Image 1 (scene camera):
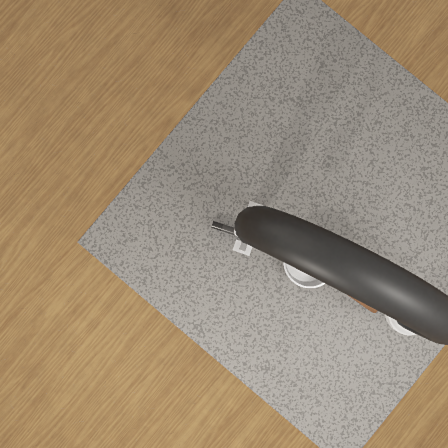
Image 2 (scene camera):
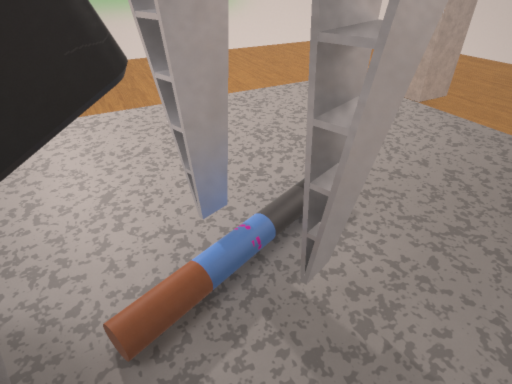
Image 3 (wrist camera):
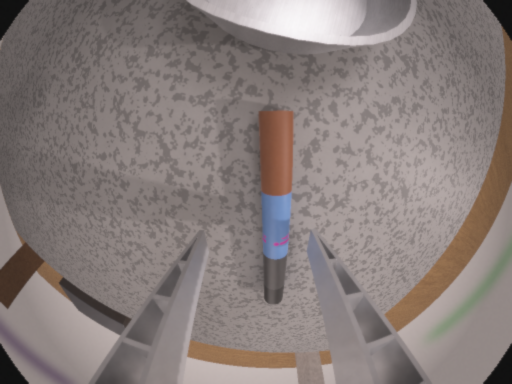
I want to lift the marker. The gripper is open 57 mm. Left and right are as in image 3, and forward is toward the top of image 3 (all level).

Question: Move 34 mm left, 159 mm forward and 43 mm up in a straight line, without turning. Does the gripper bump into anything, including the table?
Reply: No
